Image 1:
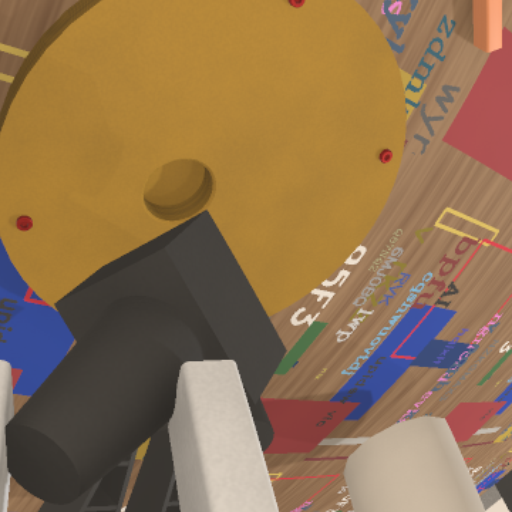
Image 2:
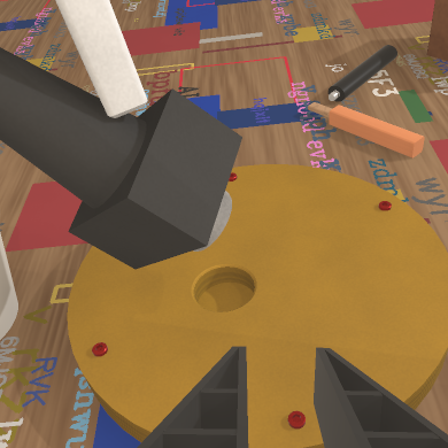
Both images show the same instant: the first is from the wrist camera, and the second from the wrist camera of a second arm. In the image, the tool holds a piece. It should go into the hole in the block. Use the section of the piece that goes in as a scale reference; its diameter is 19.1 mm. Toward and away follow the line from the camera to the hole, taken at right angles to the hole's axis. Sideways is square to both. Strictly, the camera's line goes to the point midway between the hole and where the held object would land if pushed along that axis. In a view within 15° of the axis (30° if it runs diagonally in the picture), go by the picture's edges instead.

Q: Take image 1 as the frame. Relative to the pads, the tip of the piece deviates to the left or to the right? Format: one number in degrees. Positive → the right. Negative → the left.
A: 34
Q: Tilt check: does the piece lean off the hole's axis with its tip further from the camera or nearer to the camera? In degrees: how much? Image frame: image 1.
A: 33° further
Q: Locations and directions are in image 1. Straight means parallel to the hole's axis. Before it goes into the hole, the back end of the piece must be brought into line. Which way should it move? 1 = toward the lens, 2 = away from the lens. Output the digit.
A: 2
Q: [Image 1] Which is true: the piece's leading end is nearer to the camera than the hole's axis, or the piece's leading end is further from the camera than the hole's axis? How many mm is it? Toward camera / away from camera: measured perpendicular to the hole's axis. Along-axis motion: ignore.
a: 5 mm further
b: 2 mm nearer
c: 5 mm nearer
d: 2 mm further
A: a
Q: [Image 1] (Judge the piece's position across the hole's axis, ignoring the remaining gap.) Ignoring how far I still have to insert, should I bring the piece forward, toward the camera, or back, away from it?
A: I should bring it forward.
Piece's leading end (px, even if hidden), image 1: (204, 292)
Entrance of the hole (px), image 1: (179, 192)
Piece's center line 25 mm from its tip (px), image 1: (160, 341)
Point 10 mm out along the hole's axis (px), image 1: (189, 213)
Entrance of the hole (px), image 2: (223, 286)
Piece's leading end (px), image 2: (210, 222)
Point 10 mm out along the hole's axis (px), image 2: (220, 265)
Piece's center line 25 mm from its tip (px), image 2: (134, 175)
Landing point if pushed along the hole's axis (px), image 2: (225, 302)
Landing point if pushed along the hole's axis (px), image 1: (169, 212)
